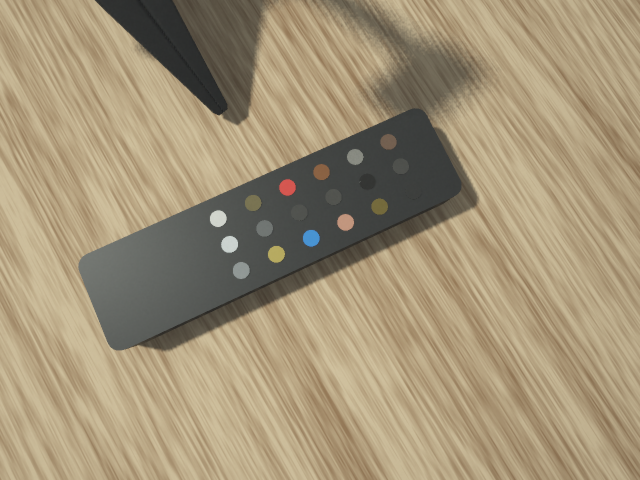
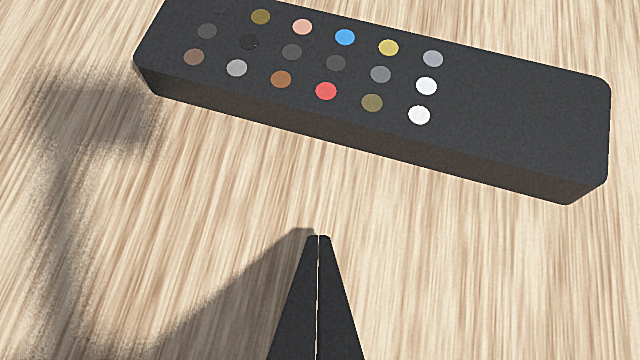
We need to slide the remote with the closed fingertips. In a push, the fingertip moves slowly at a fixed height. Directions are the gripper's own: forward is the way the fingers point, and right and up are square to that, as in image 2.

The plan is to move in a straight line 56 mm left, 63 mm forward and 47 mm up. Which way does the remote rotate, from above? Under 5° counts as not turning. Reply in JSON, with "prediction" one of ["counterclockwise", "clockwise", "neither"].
{"prediction": "clockwise"}
